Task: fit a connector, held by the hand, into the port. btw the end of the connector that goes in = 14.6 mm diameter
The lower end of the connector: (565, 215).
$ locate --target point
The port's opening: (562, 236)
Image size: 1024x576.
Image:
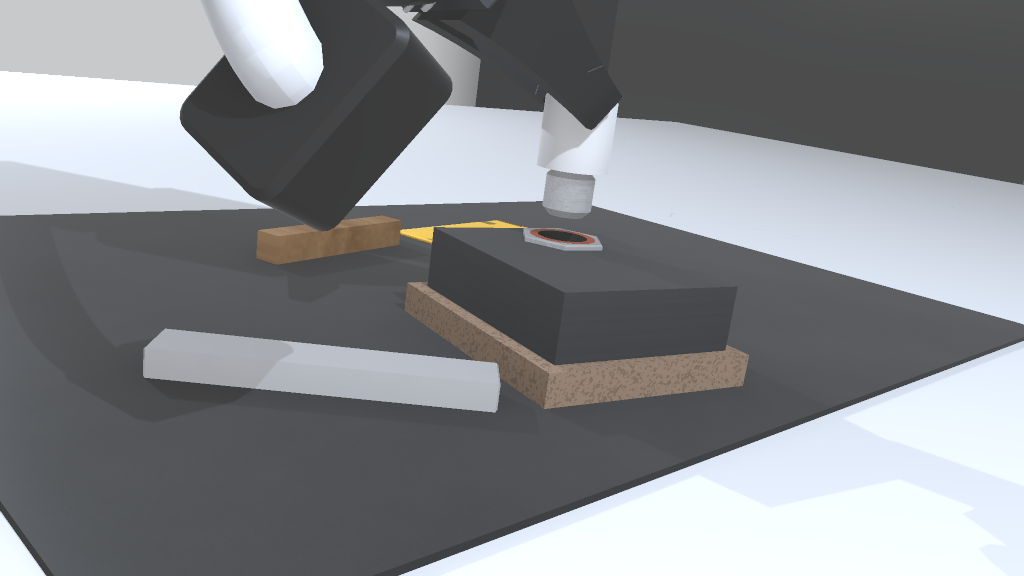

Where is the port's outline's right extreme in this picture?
(587, 239)
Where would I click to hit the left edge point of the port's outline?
(537, 232)
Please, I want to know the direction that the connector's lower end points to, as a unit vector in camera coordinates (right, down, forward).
[-0.13, 0.96, 0.24]
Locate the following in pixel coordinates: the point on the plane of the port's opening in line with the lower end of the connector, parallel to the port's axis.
(562, 236)
